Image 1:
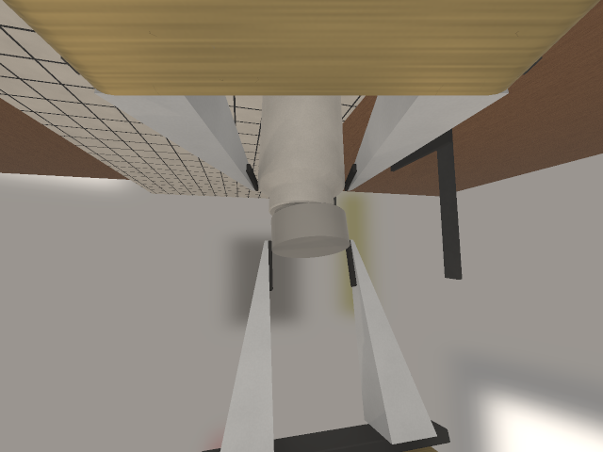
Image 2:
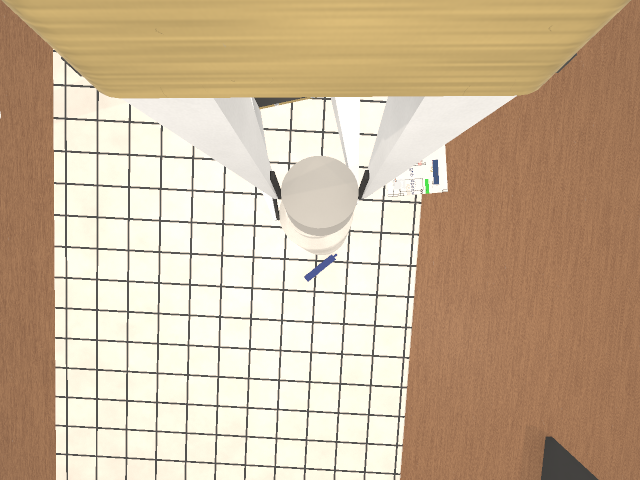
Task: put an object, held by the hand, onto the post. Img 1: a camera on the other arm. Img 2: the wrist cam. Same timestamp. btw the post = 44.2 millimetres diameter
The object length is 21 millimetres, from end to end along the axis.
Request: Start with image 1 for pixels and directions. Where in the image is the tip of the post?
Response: [301, 213]
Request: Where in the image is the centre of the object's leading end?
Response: [308, 219]
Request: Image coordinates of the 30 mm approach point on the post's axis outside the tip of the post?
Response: [301, 257]
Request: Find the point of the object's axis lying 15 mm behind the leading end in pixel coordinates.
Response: [310, 240]
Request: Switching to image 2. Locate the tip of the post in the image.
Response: [314, 206]
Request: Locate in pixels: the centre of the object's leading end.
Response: [319, 202]
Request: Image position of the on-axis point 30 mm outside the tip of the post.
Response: [310, 195]
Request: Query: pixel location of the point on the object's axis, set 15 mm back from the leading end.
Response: [319, 194]
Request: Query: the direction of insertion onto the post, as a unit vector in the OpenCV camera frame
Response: [0.05, 0.11, 0.99]
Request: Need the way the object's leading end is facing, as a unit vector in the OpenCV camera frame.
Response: [0.00, 0.22, 0.98]
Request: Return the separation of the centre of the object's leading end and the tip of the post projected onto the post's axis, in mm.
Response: 4.3
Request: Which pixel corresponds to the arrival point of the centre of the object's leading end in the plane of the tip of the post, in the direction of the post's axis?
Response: [320, 203]
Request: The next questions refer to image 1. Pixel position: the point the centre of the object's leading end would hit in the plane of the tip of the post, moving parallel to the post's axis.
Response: [308, 212]
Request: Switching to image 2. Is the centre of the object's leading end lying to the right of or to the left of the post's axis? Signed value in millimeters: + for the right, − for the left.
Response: 4.4
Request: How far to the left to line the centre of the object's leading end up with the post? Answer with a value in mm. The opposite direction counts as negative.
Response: 4.4
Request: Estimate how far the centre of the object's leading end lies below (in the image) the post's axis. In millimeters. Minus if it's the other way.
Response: -2.0
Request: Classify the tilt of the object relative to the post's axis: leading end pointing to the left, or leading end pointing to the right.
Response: left
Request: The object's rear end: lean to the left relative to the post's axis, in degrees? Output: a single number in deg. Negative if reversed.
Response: -3
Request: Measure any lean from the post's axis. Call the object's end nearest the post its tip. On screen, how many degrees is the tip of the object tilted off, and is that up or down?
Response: 7°, down
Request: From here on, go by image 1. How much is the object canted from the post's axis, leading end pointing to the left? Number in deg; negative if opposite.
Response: 4
